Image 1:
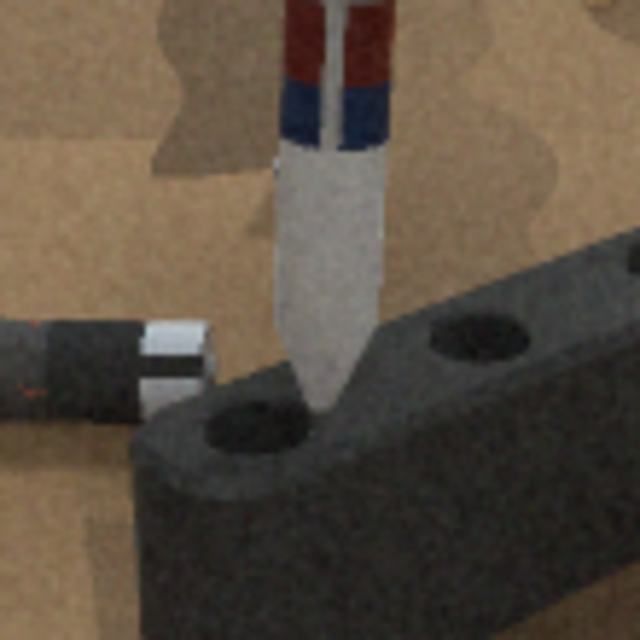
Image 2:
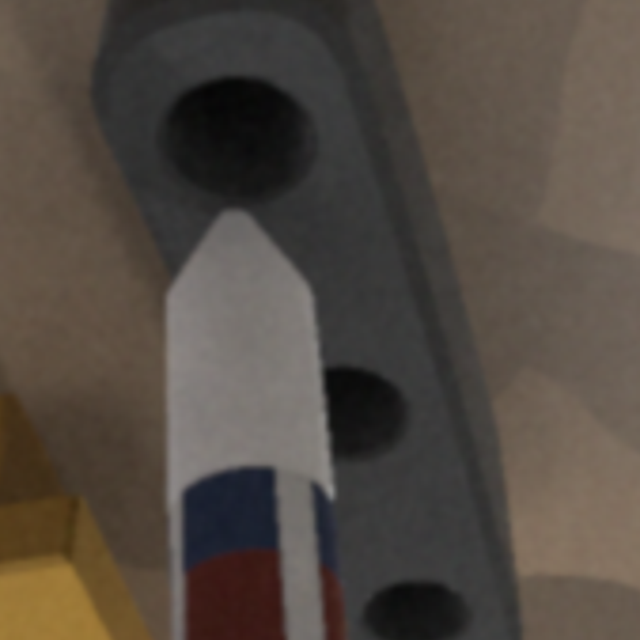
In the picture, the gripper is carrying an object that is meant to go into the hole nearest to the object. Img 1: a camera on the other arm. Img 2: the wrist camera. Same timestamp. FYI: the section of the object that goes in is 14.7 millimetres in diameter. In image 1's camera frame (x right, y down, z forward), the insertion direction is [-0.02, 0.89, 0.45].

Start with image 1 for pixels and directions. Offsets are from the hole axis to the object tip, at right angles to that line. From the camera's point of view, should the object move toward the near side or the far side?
Toward the near side.

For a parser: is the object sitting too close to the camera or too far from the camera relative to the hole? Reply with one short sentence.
It is too far from the camera.

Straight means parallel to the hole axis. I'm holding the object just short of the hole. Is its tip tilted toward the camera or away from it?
Toward the camera.

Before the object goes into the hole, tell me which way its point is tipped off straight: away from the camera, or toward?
Toward

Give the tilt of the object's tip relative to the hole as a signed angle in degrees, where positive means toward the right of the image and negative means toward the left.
-4°

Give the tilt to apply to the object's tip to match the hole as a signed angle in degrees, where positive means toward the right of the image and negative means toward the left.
+4°
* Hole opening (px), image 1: (256, 424)
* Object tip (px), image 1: (320, 404)
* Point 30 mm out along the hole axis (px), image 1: (249, 231)
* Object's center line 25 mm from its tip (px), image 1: (328, 239)
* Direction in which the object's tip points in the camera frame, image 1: [-0.08, 0.93, 0.36]
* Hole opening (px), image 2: (236, 142)
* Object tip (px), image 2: (233, 222)
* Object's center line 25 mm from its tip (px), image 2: (244, 392)
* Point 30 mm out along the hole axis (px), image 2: (228, 324)
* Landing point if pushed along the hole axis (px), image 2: (234, 215)
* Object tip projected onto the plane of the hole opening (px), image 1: (320, 413)
